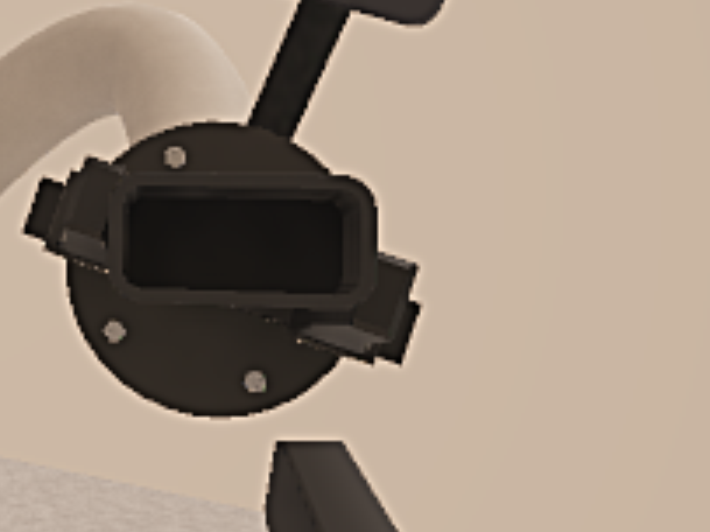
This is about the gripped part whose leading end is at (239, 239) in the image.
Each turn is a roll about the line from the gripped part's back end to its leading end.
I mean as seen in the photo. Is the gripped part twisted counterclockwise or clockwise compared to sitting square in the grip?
counterclockwise
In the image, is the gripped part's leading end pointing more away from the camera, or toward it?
toward
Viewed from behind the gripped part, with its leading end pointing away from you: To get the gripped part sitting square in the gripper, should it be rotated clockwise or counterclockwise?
counterclockwise
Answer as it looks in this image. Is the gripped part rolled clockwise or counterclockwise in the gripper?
counterclockwise
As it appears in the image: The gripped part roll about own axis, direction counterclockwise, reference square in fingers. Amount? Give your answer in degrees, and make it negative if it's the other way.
18
